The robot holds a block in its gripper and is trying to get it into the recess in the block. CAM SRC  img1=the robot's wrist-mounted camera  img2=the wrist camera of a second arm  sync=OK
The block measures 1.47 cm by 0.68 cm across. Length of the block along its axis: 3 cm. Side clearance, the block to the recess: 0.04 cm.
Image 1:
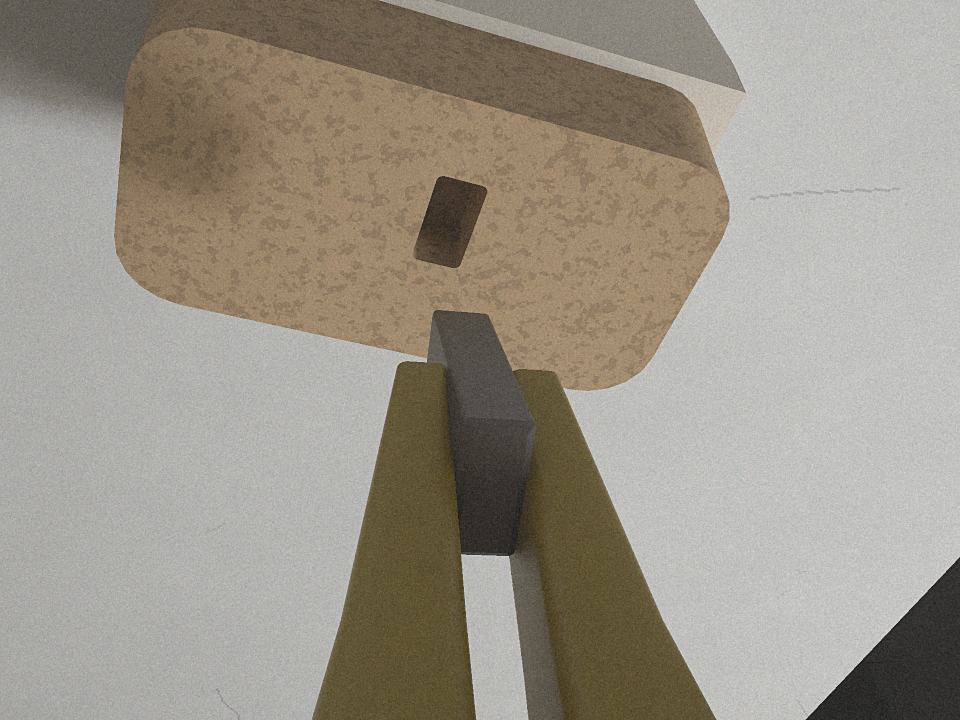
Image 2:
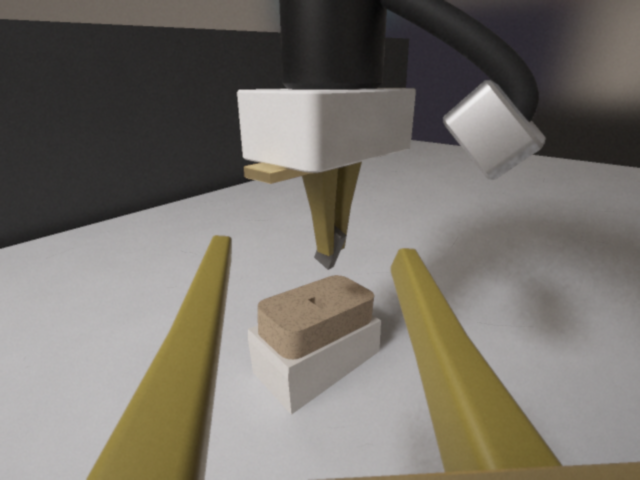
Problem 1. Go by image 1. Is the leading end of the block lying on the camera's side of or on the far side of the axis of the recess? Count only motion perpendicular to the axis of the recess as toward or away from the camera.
camera's side
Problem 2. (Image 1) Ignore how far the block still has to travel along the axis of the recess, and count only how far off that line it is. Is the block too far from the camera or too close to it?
Too close to the camera, by 2.9 mm.
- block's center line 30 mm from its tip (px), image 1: x=491, y=492
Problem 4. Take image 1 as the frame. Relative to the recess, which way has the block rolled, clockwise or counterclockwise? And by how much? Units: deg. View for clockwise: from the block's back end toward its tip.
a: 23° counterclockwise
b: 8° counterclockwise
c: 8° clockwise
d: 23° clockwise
b
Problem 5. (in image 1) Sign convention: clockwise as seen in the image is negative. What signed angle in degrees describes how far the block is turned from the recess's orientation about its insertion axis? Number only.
8
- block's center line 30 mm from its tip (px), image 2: x=336, y=230
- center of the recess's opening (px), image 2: x=318, y=302
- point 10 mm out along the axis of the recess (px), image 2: x=318, y=290
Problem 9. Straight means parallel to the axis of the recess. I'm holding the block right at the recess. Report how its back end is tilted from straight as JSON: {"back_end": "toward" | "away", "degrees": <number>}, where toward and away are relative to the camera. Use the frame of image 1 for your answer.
{"back_end": "toward", "degrees": 20}
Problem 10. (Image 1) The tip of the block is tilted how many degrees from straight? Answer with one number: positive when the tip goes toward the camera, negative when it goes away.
-20°
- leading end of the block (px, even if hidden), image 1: x=453, y=366
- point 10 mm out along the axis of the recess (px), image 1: x=448, y=265
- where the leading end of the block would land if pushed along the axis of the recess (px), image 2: x=320, y=304
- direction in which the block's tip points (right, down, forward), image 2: [-0.27, 0.75, 0.60]
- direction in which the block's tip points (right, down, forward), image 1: [-0.14, -0.39, 0.91]
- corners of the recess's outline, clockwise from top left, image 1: x=438, y=174, x=489, y=187, x=458, y=269, x=410, y=258
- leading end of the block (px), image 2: x=323, y=262
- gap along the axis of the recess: 33.7 mm
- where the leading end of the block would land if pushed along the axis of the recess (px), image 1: x=454, y=207
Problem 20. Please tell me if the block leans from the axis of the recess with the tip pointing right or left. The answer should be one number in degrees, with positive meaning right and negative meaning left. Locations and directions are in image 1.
-7
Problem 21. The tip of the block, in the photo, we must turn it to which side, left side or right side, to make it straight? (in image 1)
right
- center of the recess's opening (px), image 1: x=448, y=223
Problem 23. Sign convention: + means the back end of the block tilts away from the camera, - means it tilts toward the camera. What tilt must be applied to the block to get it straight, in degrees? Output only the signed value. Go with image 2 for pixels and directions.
+17
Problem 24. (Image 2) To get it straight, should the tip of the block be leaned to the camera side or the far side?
Lean it 17° to the camera side.
